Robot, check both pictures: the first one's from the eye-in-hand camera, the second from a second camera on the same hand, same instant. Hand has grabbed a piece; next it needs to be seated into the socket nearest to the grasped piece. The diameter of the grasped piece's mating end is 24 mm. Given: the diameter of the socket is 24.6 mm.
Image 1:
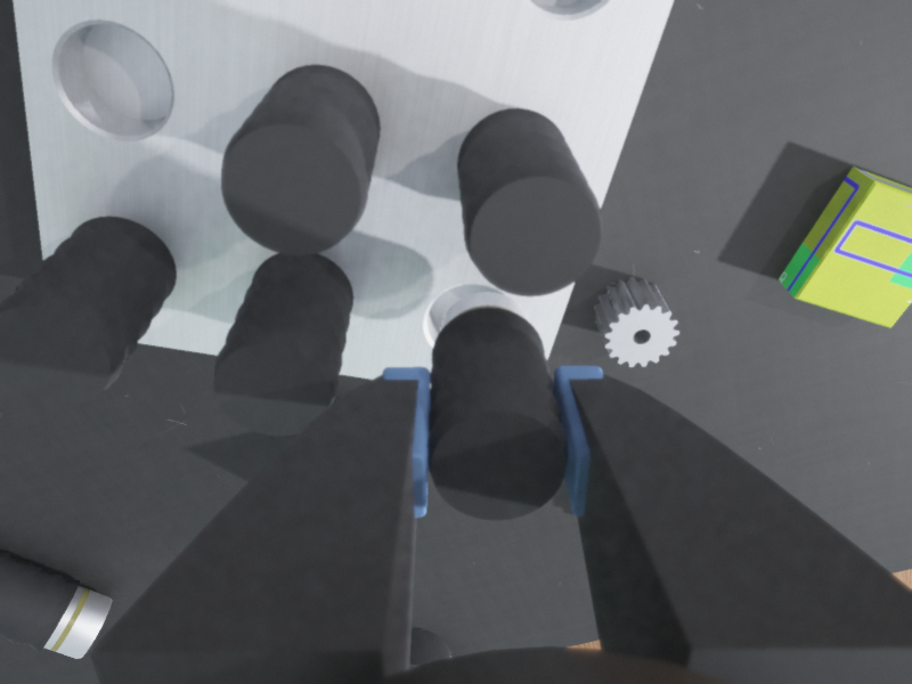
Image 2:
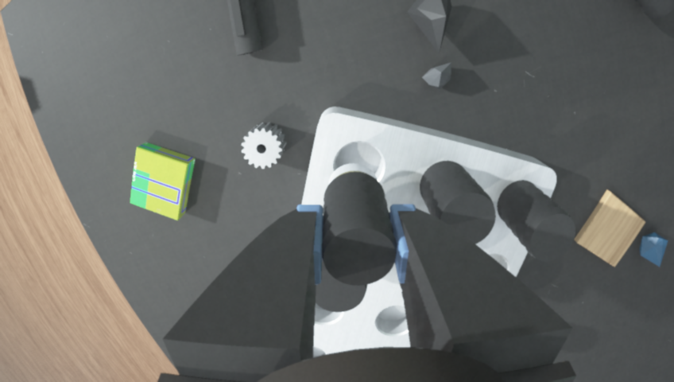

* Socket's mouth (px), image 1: (470, 324)
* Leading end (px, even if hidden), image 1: (485, 332)
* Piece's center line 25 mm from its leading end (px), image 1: (490, 380)
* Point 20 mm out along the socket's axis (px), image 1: (474, 365)
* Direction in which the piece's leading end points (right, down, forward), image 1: [0.00, -0.46, 0.89]
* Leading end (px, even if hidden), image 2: (353, 185)
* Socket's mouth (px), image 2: (359, 166)
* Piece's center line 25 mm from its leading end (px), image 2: (355, 211)
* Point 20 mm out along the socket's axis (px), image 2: (360, 179)
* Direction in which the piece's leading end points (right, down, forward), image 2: [0.00, -0.46, 0.89]
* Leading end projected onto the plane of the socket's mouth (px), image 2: (352, 176)
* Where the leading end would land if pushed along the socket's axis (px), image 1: (482, 307)

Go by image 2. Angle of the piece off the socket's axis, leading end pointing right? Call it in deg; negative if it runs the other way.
-1

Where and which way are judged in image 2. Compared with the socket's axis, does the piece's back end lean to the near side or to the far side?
Far side

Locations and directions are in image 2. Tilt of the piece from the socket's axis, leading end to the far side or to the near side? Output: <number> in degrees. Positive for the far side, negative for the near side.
-6

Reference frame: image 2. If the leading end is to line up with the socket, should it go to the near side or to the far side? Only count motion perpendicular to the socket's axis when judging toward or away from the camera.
Near side

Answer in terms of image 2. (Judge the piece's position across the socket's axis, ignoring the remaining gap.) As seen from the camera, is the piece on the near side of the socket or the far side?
far
